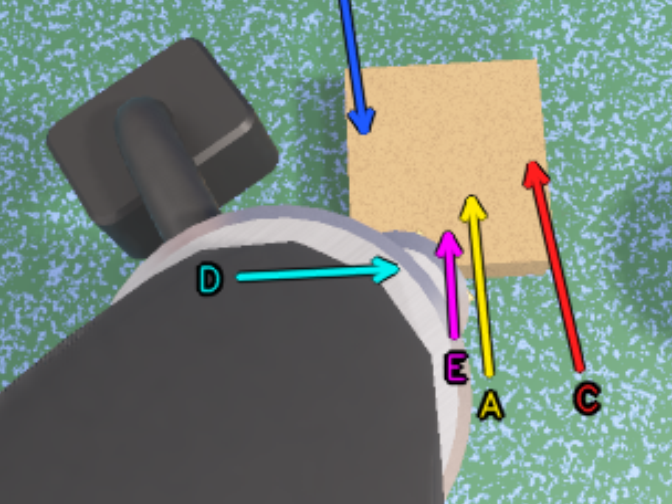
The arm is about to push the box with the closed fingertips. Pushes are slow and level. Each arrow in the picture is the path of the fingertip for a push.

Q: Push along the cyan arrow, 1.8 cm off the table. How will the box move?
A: It slides, and turns counterclockwise by about 20° (seen from above).

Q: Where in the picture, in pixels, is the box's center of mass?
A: (445, 173)

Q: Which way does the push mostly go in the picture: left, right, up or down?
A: right

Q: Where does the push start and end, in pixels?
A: From (239, 277) to (394, 269)
